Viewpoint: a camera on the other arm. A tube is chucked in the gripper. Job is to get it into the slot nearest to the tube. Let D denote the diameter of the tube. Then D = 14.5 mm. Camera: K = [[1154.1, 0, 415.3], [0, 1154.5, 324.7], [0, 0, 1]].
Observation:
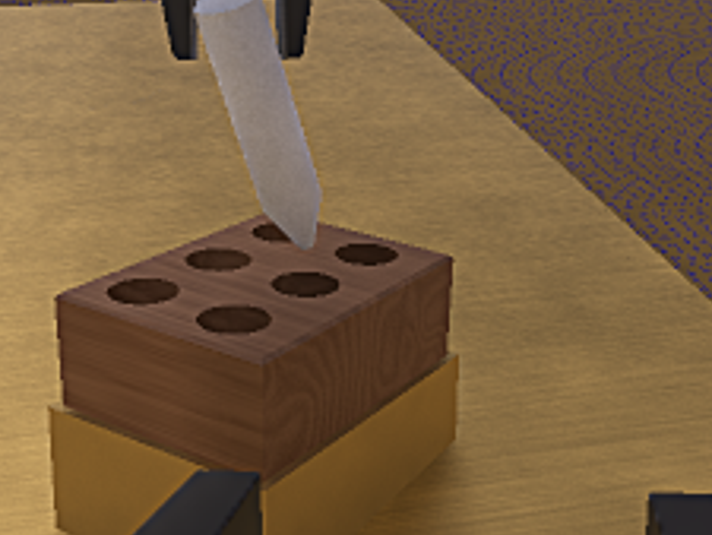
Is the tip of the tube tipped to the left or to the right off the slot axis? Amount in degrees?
Right, 16°
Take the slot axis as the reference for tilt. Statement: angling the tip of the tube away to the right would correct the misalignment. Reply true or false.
false
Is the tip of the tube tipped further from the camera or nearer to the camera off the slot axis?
Further
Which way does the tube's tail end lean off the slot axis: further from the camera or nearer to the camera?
Nearer
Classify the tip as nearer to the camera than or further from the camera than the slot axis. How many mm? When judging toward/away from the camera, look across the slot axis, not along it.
Nearer, 0.5 mm
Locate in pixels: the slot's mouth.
[305, 284]
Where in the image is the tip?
[306, 245]
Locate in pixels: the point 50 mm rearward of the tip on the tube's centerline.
[245, 57]
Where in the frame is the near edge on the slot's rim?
[305, 297]
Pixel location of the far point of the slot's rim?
[305, 271]
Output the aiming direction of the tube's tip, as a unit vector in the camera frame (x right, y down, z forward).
[0.21, 0.77, 0.60]
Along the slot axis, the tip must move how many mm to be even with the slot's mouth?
10.3 mm
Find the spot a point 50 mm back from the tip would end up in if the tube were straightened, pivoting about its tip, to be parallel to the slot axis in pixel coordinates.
[309, 35]
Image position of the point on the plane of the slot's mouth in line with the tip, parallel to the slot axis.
[305, 284]
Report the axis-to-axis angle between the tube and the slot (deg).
21°
